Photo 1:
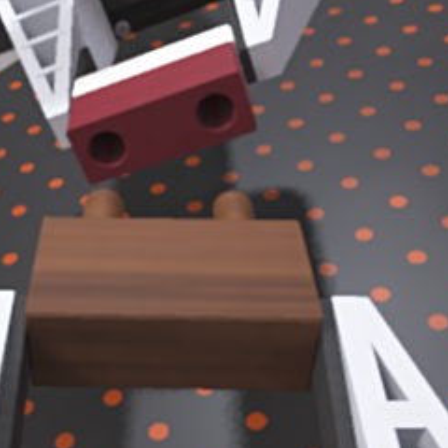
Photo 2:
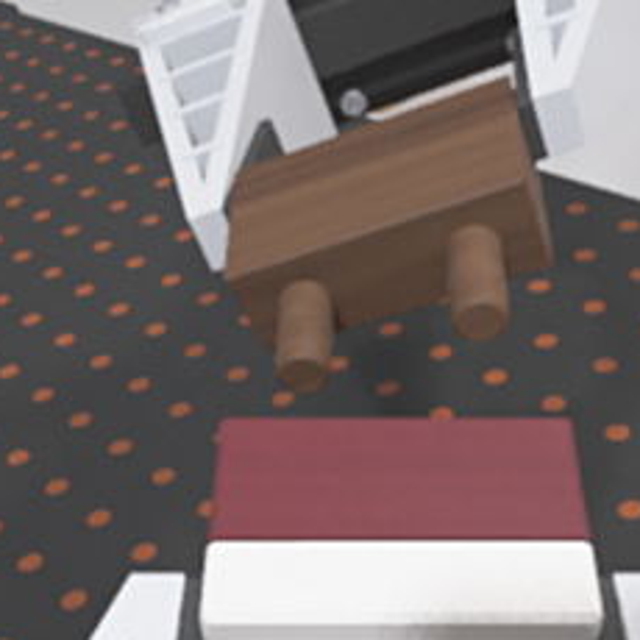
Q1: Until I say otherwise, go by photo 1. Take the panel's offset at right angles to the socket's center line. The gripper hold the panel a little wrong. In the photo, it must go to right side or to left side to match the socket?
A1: Left side

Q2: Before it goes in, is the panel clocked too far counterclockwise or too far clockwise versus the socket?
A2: clockwise

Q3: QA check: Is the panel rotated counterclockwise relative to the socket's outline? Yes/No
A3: No

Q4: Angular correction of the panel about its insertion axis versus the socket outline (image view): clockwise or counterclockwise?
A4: counterclockwise

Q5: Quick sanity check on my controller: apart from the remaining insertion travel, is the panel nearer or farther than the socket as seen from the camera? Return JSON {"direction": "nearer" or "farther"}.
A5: {"direction": "farther"}

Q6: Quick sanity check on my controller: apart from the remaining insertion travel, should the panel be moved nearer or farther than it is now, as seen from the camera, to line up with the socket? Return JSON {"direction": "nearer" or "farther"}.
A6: {"direction": "nearer"}

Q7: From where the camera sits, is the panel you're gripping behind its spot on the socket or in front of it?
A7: Behind
